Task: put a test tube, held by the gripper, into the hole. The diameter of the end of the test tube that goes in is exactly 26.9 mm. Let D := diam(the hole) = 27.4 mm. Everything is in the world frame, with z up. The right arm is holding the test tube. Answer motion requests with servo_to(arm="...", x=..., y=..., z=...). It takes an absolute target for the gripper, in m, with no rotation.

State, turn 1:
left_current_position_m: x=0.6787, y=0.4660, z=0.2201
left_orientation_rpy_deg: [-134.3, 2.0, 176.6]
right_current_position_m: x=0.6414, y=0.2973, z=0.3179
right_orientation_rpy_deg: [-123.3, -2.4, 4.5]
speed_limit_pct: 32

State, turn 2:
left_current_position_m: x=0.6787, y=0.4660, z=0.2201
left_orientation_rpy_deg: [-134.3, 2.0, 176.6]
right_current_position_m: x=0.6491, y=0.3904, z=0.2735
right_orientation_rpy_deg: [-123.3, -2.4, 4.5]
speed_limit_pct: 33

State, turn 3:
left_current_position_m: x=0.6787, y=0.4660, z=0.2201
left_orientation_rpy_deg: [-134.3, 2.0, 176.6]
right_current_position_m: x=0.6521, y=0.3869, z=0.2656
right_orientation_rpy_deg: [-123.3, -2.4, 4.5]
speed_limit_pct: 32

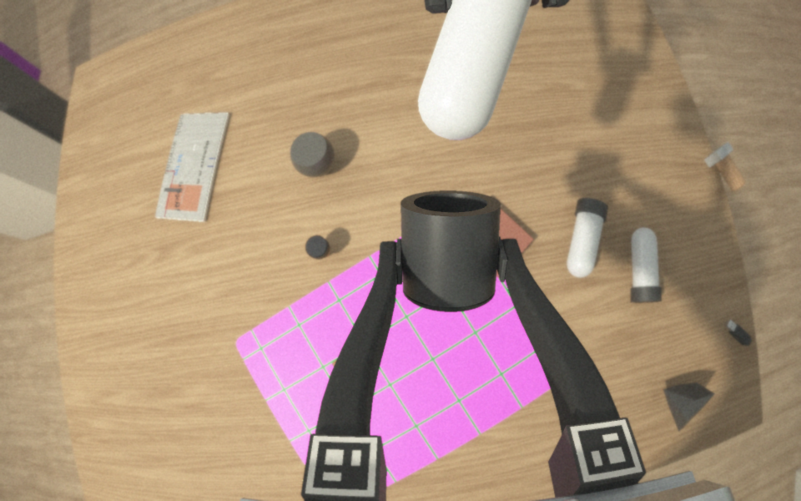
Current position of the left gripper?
x=0.6787, y=0.4660, z=0.2201

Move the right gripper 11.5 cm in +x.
servo_to(arm="right", x=0.7671, y=0.3869, z=0.2656)

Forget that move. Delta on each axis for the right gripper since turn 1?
x=0.0107, y=0.0896, z=-0.0523
